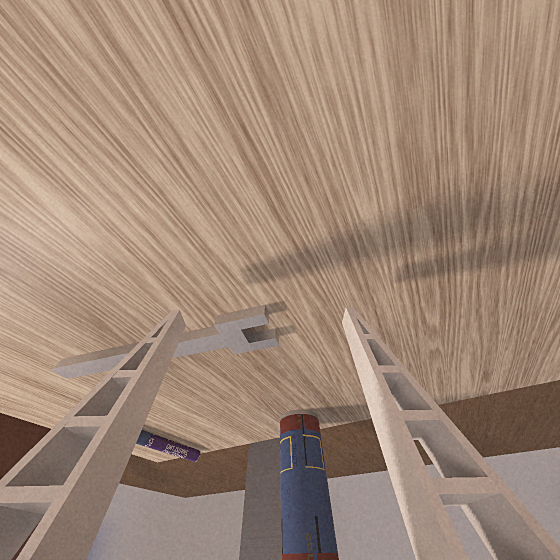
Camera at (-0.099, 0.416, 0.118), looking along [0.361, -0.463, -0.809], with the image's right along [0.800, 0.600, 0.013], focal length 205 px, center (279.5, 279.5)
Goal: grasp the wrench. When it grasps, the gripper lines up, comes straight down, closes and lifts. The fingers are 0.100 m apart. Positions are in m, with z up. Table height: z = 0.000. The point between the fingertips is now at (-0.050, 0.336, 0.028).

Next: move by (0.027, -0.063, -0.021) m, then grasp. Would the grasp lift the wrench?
No.

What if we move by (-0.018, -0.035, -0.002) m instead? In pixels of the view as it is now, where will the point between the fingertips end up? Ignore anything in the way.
(212, 332)

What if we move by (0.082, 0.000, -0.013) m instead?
(347, 346)
